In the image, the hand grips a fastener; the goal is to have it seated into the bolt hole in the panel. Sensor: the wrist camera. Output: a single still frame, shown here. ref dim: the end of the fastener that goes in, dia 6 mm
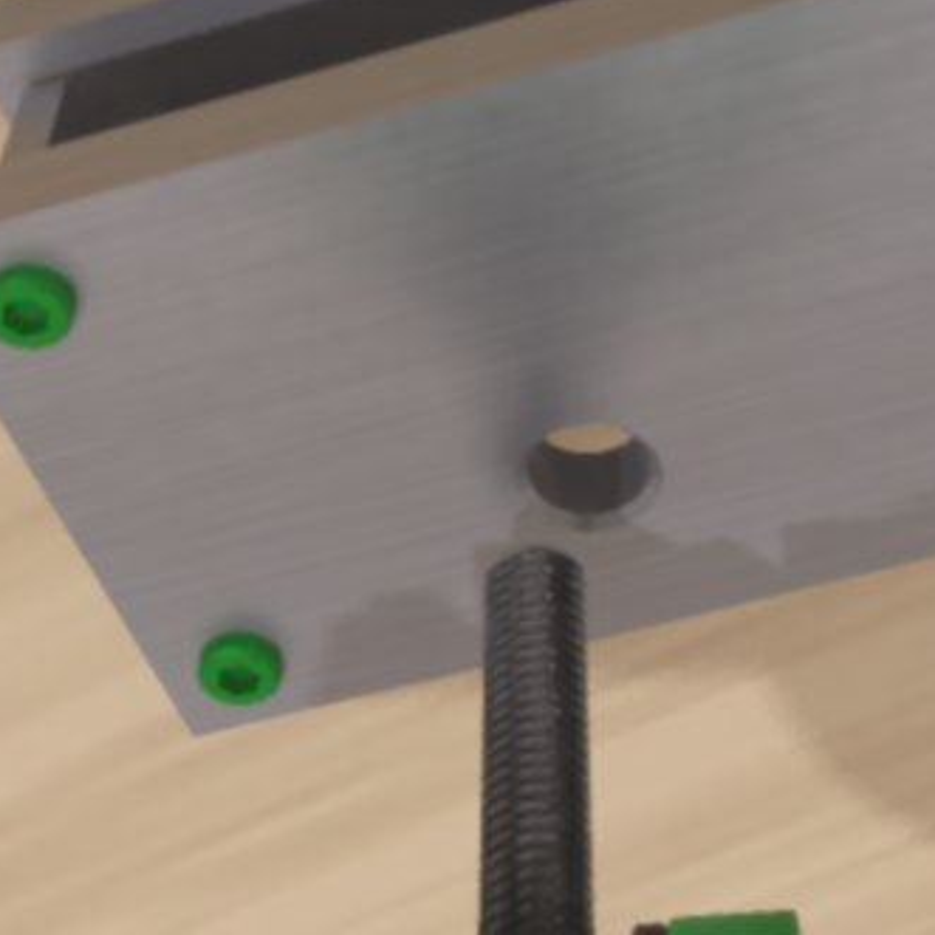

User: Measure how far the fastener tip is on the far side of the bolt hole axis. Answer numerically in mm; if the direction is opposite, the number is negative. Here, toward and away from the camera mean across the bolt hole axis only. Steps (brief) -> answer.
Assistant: Tip at x=535, y=577, bolt hole at x=589, y=478
Gap along the axis ≈ 4.4 mm
Pushed straight in, it lands at x=535, y=520
Its miss has a component of 41.9 px farther from the camera
Scale that way ≈ 12.39 px/mm
Offset = 41.9 / 12.39 = 3.4 mm
Answer: 3.4
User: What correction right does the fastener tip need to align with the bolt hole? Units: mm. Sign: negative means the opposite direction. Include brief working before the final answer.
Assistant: Tip at x=535, y=577, bolt hole at x=589, y=478
Gap along the axis ≈ 4.4 mm
Pushed straight in, it lands at x=535, y=520
Its miss has a component of 53.7 px left
Scale that way ≈ 16.98 px/mm
Offset = 53.7 / 16.98 = 3.2 mm
Answer: 3.2
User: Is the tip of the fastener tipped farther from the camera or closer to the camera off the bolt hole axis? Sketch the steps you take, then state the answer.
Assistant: If it were straight, the fastener would be seen about 47° from end-on
It's seen about 49° from end-on
Its rear end leans 49 - 47 = 2° farther from the camera, so its tip points closer to the camera
Answer: Closer
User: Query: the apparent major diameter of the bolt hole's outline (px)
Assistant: 124 px
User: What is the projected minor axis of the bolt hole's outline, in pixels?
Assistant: 90 px
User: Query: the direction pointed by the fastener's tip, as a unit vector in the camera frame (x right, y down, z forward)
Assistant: [-0.03, -0.53, 0.85]
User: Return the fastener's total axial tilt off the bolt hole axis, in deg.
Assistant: 2°
